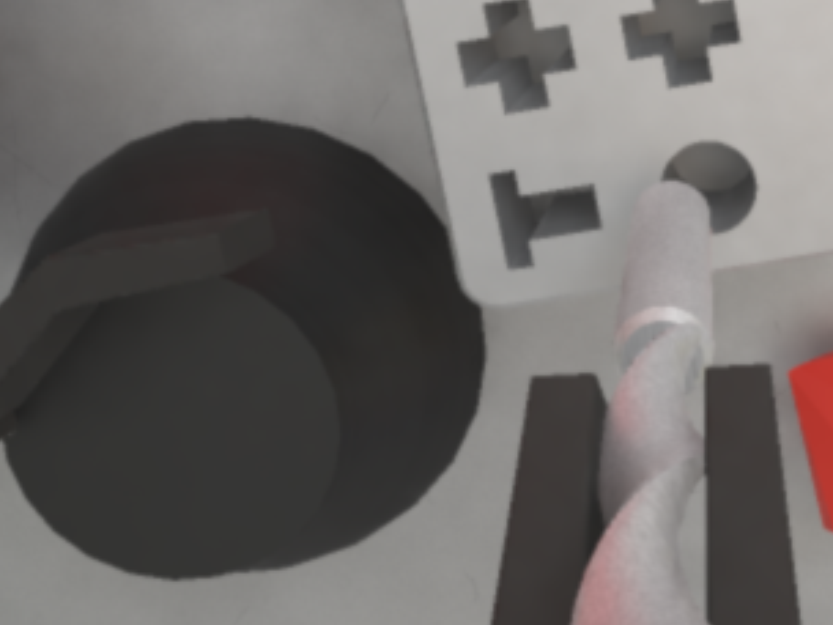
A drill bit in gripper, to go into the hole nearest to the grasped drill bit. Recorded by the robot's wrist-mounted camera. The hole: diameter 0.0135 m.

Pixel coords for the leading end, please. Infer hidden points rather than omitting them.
(671, 215)
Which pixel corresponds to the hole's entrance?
(708, 188)
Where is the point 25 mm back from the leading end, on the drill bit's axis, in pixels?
(666, 287)
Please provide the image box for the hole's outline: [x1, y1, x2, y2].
[660, 140, 757, 234]
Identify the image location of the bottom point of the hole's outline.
(709, 234)
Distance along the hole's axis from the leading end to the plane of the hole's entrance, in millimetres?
Hard to tell from nearly end-on: probably 0 to 12 mm. A look from the side would settle it.
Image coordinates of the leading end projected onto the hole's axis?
(707, 202)
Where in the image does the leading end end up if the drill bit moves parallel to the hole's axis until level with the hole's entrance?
(674, 200)
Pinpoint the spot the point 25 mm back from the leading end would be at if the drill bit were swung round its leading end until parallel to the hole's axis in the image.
(658, 274)
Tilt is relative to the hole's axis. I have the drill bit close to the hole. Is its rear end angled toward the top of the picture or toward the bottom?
Bottom
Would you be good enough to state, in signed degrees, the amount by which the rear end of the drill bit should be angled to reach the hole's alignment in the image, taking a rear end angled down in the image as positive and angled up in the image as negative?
-4°
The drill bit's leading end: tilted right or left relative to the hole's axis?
left
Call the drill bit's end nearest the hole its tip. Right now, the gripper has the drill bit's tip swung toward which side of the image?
Left
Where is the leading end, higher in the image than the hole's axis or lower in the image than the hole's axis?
lower
